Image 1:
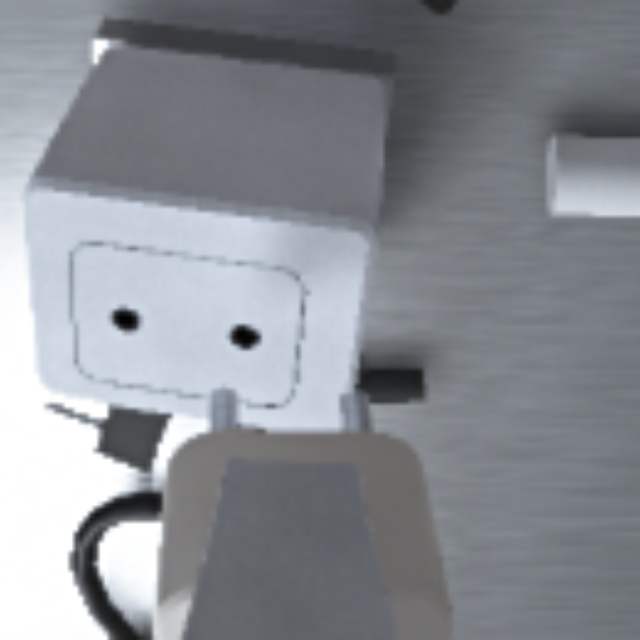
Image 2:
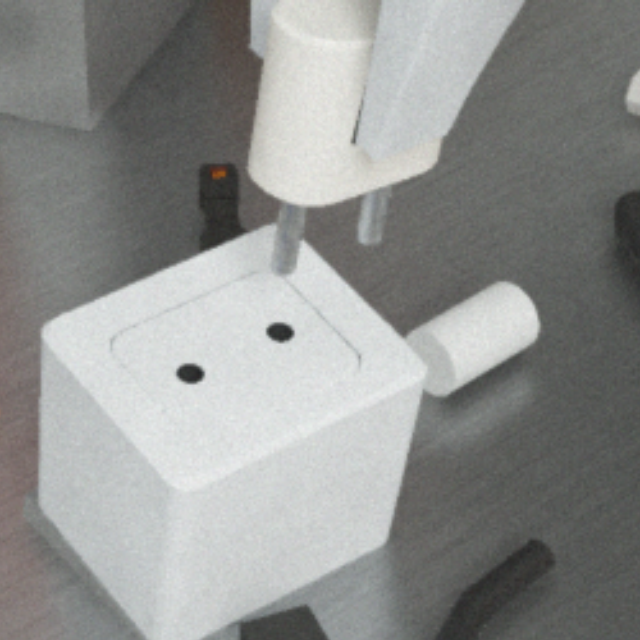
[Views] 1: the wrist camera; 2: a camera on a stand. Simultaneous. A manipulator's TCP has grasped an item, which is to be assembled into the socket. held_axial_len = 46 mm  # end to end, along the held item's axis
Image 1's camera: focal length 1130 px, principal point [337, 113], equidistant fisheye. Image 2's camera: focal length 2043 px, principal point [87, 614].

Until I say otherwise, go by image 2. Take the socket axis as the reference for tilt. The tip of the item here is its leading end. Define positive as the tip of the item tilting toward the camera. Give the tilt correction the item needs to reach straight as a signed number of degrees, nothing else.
-9.8
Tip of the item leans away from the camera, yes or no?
No
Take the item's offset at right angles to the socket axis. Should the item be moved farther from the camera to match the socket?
No
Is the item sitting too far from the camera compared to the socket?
Yes
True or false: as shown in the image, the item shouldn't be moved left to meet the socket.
False
